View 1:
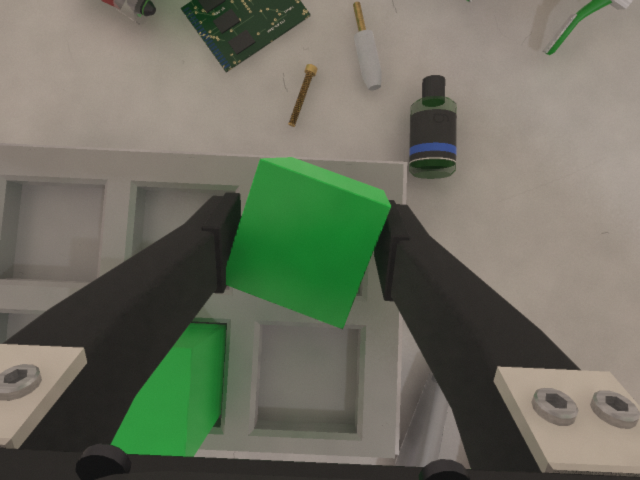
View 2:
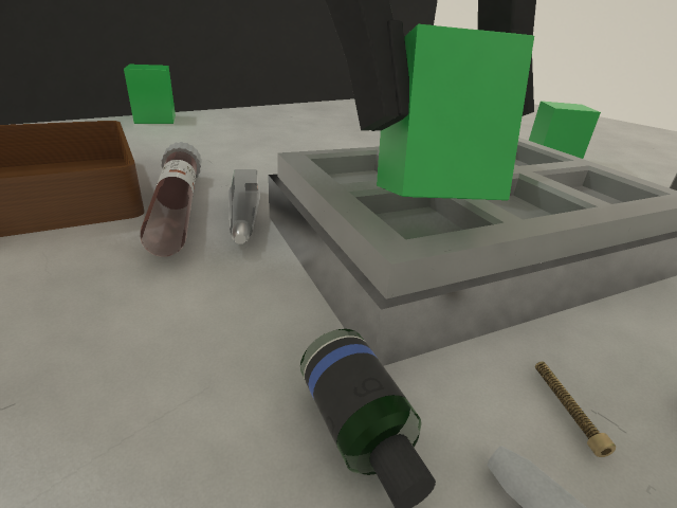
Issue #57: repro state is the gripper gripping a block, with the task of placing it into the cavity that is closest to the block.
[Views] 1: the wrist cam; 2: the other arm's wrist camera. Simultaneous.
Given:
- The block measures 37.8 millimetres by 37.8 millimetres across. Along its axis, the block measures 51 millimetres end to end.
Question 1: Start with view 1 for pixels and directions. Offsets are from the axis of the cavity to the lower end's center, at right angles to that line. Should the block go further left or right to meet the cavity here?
left

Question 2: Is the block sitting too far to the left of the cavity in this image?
No

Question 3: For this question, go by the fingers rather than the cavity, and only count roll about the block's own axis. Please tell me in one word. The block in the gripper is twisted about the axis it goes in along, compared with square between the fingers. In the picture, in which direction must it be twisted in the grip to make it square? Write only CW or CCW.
CCW

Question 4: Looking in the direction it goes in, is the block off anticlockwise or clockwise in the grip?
clockwise

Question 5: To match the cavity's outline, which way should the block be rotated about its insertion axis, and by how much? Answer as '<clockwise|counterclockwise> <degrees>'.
counterclockwise 18

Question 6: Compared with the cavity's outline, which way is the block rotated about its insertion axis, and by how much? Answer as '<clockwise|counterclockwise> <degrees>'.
clockwise 18

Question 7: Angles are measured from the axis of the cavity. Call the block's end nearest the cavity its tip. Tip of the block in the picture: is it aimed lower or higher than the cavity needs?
higher

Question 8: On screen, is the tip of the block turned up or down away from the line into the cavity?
up

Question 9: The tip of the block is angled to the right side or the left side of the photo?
It is angled to the right side.

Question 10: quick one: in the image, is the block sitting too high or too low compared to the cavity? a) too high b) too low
a

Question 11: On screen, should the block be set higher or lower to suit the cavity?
lower
